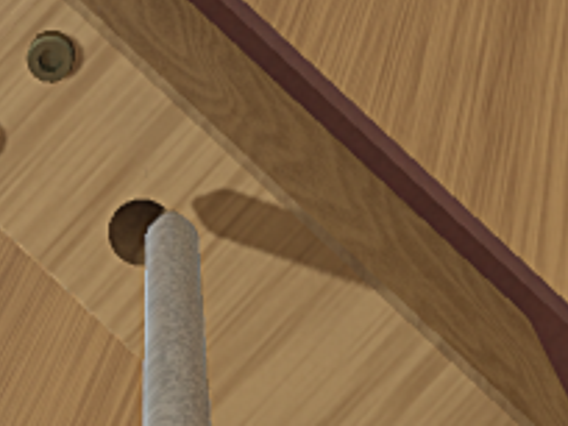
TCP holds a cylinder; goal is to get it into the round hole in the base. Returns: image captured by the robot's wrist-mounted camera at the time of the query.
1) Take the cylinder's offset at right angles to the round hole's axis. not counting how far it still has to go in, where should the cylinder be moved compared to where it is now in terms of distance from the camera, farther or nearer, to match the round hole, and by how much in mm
farther, 4 mm

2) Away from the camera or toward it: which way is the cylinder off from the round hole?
toward

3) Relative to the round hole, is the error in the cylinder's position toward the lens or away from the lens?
Toward the lens

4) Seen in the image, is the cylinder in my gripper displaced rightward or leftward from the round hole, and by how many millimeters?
Rightward, 3 mm

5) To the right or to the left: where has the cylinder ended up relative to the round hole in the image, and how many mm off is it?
To the right, 3 mm
